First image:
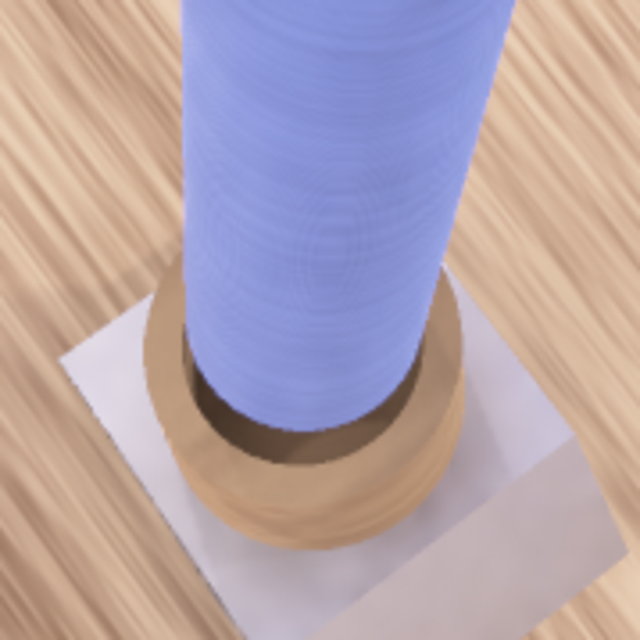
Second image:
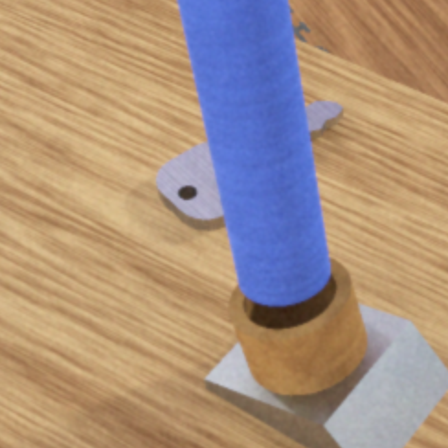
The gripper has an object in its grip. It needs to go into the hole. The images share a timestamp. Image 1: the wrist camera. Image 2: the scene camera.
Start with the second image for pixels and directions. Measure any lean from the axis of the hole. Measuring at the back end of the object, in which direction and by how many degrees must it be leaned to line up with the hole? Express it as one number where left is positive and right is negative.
+5.8°
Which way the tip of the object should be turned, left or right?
It should be turned to the right.
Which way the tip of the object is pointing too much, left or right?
It points too much to the left.
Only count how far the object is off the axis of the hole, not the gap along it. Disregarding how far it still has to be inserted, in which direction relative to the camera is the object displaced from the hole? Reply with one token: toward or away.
away
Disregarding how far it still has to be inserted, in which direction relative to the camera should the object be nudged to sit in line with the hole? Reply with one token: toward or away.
toward
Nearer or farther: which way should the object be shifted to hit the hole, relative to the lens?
Nearer
